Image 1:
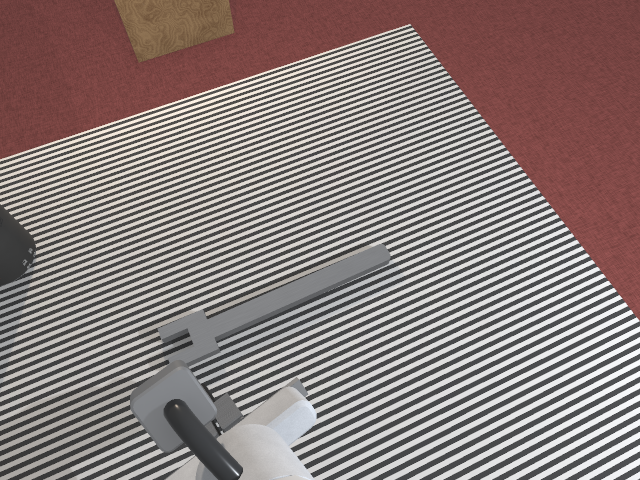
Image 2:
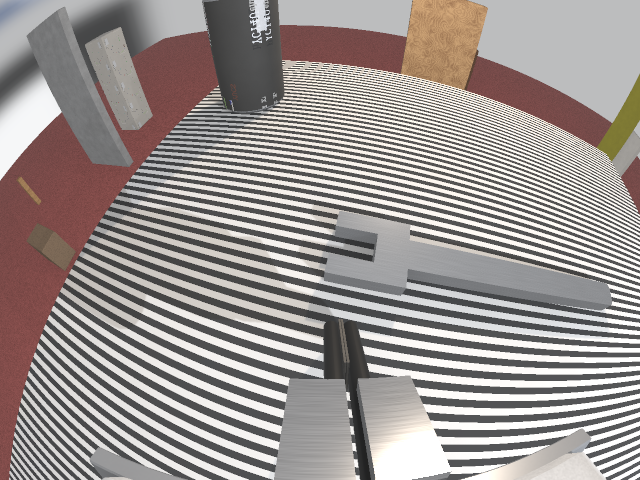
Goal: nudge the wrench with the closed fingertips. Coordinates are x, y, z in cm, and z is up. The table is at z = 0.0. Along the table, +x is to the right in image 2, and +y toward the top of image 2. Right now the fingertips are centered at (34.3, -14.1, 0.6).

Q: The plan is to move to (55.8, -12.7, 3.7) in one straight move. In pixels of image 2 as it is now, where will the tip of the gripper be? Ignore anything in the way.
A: (625, 263)

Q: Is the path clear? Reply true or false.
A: true

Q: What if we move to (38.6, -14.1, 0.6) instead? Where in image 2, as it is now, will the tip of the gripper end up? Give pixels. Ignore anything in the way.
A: (424, 327)
